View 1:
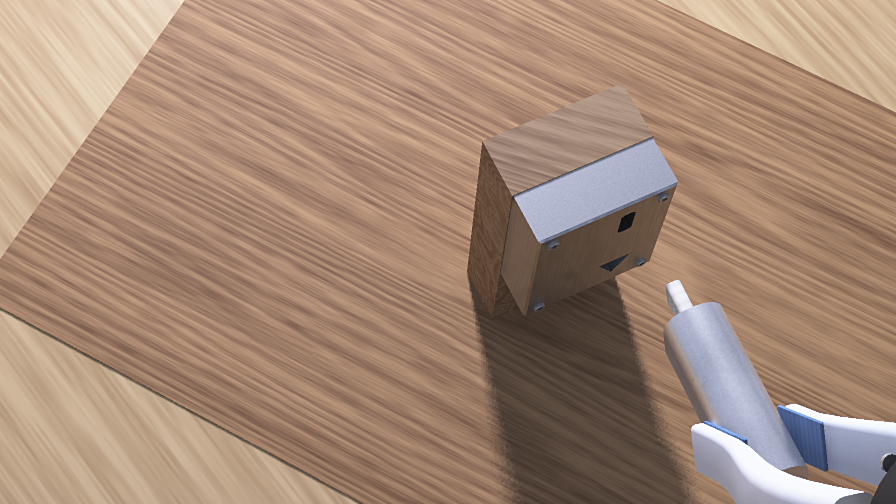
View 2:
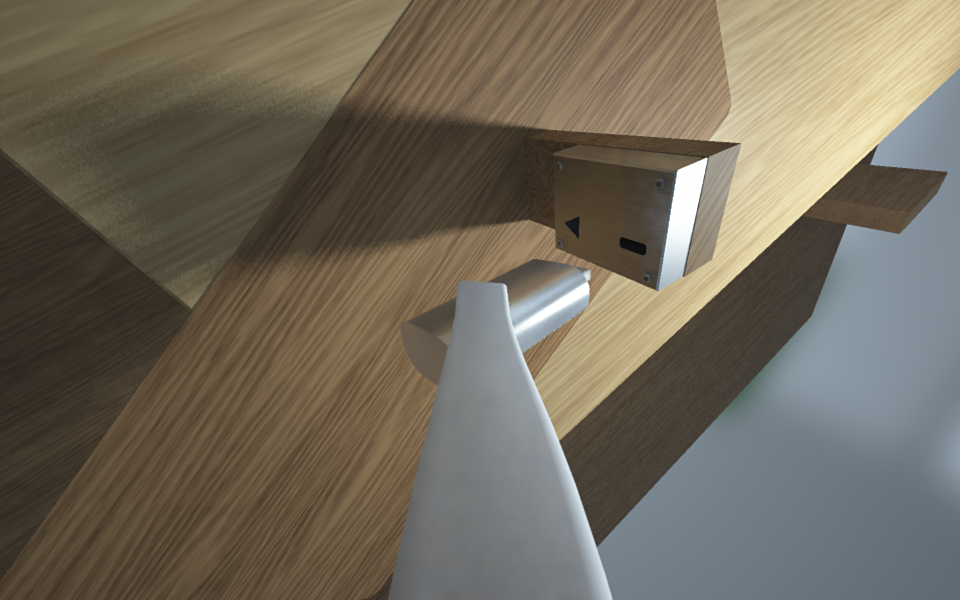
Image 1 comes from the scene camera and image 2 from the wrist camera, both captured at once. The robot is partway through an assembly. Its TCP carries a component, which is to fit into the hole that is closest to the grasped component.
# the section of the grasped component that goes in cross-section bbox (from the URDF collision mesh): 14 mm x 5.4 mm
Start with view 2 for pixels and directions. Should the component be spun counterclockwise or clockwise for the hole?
Clockwise
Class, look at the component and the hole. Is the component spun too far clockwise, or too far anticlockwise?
anticlockwise
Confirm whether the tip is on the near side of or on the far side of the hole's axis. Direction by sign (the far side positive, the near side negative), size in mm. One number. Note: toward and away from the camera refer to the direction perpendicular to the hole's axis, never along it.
8
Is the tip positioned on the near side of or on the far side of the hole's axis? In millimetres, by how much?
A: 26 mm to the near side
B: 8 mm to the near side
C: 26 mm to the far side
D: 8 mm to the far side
D
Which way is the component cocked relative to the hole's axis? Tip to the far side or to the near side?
Far side
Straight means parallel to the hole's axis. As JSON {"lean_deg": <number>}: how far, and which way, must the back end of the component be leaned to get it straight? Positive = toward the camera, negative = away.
{"lean_deg": -11}
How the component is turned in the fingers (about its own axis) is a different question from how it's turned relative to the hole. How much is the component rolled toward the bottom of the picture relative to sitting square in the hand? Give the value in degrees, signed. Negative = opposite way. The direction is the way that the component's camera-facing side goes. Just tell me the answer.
-17
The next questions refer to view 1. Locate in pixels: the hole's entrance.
(626, 222)
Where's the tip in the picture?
(673, 290)
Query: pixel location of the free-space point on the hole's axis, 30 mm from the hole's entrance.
(667, 294)
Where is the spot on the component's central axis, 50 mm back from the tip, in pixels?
(735, 410)
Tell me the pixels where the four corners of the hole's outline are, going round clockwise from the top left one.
(621, 216), (636, 210), (630, 227), (616, 233)
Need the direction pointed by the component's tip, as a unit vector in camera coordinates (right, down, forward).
[-0.34, -0.78, 0.52]
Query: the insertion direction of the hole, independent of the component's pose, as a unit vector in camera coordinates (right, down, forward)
[-0.43, -0.83, 0.35]
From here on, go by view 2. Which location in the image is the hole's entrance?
(632, 246)
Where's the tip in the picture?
(577, 272)
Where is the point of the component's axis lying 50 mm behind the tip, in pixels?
(498, 317)
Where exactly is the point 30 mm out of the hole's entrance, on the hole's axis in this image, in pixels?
(585, 270)
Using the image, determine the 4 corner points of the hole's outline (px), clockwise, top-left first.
(620, 236), (647, 244), (645, 256), (619, 247)
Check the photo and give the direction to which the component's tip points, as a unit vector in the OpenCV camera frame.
[0.74, -0.38, 0.56]
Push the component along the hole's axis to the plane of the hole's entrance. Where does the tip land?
(618, 250)
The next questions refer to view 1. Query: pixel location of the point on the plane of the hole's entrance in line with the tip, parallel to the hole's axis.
(635, 225)
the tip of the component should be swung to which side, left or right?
left
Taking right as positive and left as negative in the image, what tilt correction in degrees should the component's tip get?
-2°
